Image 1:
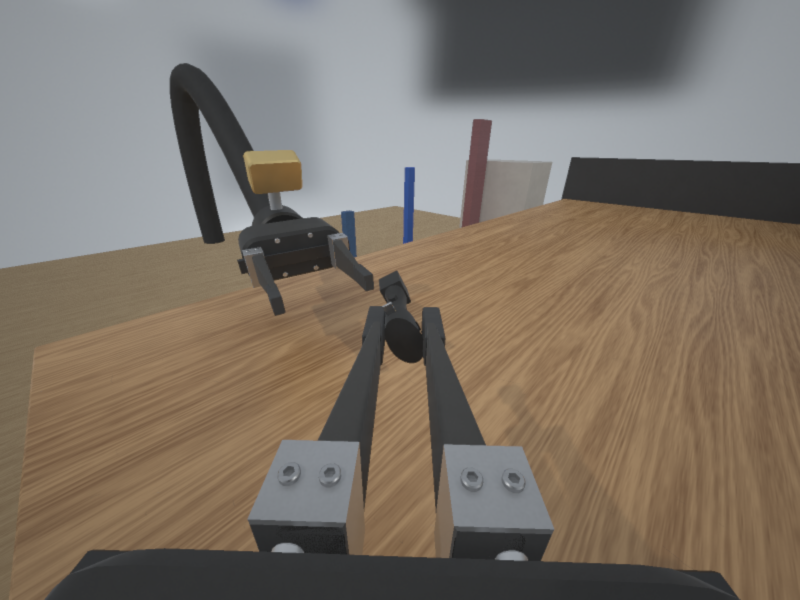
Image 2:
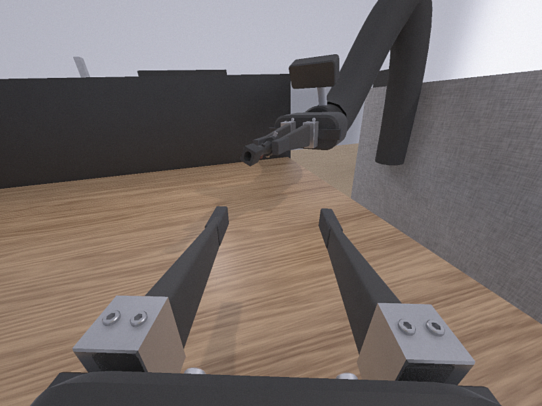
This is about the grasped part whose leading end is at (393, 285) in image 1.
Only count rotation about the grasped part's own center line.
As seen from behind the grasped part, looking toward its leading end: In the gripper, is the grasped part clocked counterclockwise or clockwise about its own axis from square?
counterclockwise
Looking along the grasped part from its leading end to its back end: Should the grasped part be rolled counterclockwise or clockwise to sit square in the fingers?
counterclockwise
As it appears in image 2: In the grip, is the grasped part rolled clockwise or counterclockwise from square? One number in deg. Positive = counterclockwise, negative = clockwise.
-26
